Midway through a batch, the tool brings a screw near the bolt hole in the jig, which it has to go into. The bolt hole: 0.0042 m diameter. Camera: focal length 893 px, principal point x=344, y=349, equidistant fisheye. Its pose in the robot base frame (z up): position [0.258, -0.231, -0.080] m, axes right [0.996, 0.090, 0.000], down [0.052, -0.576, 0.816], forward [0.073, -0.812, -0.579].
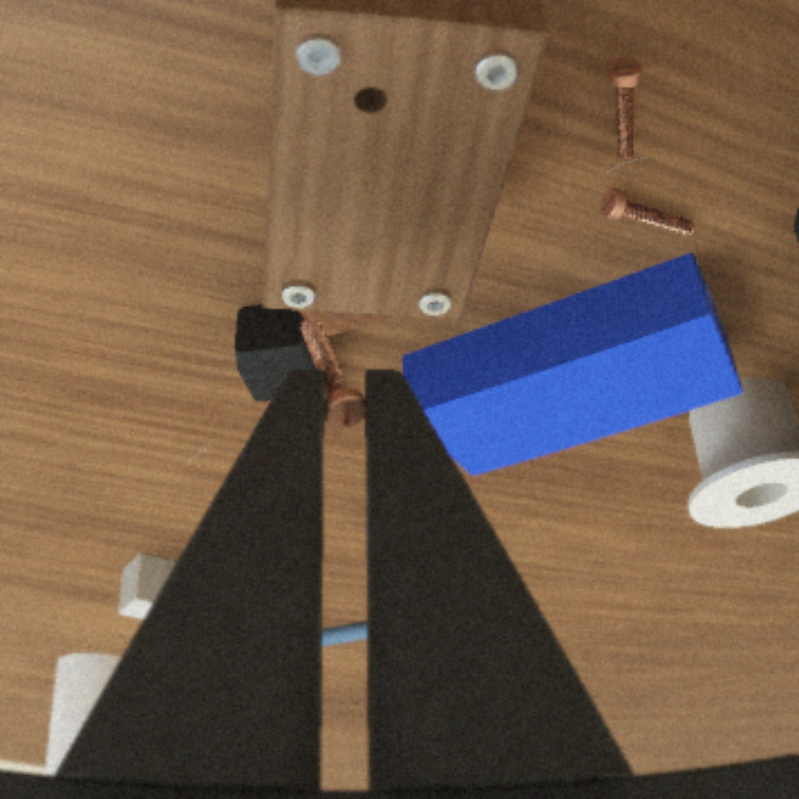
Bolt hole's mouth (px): x=370, y=100
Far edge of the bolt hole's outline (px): x=369, y=112
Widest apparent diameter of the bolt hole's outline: 33 px
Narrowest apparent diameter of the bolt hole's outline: 26 px
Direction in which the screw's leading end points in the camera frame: [-0.27, -0.61, 0.75]
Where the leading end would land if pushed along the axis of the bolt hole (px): x=312, y=263
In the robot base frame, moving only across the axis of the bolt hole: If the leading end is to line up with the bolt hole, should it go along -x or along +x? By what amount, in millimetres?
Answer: +x, 5.3 mm
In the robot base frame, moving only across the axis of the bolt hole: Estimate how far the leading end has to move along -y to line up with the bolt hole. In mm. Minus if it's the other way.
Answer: -31.9
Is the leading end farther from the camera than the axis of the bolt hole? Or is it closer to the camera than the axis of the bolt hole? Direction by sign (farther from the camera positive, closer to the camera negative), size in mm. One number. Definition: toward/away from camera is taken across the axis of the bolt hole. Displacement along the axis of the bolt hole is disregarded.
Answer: 31.4
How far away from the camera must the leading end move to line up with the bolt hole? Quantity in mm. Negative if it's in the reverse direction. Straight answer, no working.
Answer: -31.4
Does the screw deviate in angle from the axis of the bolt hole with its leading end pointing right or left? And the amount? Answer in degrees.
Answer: Left, 16°
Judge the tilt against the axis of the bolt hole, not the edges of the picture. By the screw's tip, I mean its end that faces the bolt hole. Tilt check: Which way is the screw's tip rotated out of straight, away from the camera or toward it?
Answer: The tip is rotated 16° away from the camera.
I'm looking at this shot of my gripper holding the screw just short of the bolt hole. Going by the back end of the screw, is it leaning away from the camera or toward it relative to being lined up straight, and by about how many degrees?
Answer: Toward the camera, 16°
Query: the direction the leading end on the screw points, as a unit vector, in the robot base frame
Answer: [-0.25, -0.28, -0.93]
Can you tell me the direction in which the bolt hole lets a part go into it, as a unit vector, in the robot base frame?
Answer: [0.00, 0.00, -1.00]
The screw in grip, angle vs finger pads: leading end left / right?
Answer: Left
